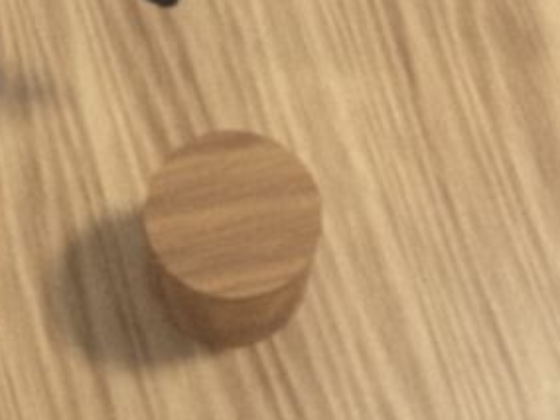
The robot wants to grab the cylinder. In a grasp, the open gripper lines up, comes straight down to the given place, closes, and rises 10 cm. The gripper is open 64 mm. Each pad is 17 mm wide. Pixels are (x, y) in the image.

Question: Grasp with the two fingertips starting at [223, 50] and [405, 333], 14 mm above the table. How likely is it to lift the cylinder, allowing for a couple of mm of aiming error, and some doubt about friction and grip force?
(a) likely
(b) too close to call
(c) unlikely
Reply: b
